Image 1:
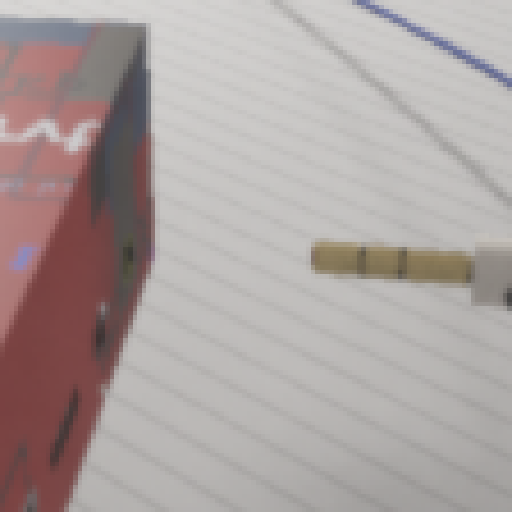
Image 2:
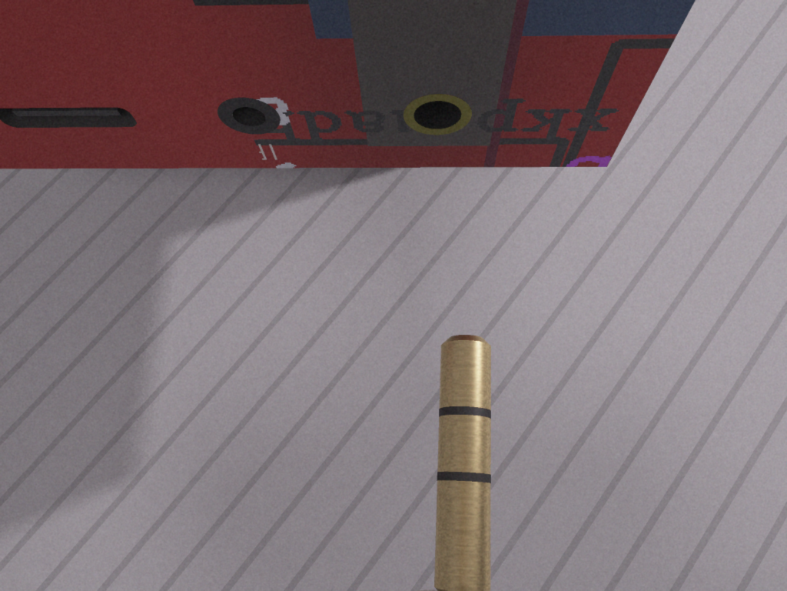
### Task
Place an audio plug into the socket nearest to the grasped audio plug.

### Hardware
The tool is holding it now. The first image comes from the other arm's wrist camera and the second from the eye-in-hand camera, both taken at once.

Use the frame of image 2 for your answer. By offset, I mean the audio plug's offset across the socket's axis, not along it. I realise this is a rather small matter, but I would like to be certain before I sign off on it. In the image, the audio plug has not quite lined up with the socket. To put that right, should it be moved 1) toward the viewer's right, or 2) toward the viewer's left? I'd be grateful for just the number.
2
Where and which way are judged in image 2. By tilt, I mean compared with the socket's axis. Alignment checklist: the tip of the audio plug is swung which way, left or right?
right
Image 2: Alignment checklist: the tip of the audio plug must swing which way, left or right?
left
